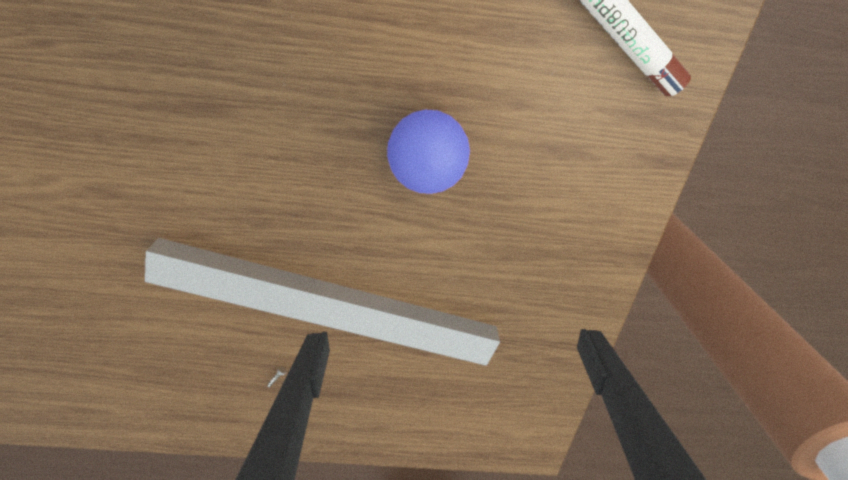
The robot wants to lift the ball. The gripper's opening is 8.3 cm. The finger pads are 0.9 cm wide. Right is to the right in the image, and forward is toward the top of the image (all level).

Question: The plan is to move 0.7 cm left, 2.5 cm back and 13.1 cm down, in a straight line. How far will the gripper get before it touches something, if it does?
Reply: All the way

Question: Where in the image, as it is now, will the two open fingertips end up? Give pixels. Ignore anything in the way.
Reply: (359, 220) and (495, 219)

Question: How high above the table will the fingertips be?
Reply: 3.1 cm
